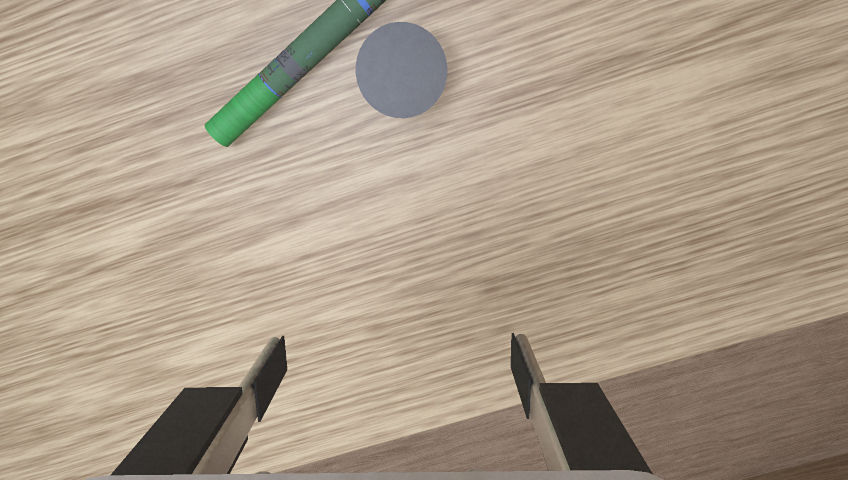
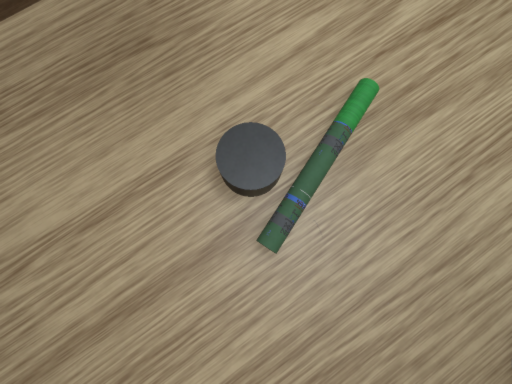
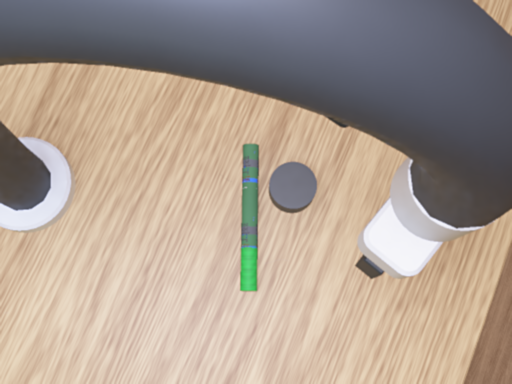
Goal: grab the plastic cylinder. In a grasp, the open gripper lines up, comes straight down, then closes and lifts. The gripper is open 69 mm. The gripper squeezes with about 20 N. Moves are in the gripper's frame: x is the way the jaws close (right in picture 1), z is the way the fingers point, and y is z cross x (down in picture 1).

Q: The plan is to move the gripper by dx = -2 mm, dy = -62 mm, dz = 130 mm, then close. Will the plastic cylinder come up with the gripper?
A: No.

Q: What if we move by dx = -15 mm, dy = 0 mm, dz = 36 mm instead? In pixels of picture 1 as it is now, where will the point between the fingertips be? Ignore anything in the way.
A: [364, 307]
